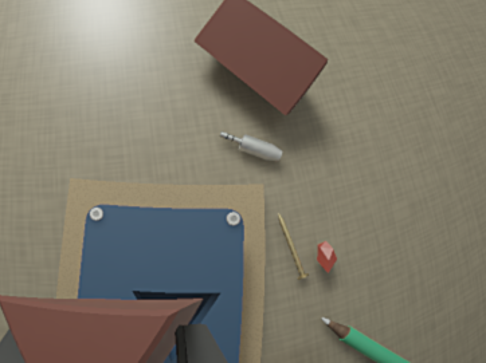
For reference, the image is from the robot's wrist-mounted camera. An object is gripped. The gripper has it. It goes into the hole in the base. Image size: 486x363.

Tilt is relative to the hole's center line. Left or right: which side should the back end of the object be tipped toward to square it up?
Right
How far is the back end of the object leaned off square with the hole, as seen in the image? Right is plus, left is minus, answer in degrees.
-9°
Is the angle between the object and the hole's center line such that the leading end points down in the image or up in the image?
Down
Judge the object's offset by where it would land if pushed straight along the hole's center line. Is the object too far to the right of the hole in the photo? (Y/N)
N
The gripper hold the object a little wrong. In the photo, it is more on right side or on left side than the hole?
Left side
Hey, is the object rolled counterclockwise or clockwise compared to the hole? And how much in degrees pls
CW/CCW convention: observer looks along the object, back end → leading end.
Counterclockwise, 4°
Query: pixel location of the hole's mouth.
(175, 316)
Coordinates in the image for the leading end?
(150, 328)
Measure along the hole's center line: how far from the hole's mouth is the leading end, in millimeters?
Can't tell exactly from nearly end-on: about 25 to 44 mm. A side view would settle it.
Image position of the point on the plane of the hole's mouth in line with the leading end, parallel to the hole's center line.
(152, 316)
